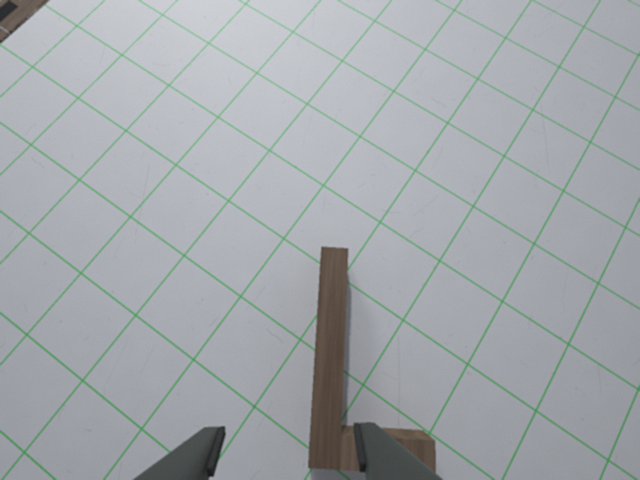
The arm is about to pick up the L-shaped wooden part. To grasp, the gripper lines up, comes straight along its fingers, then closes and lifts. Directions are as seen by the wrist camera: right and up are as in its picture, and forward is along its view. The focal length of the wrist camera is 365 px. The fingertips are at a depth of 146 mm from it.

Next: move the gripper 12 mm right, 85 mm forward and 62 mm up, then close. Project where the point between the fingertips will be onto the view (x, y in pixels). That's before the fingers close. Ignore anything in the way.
(320, 261)

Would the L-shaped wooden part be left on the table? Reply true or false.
false
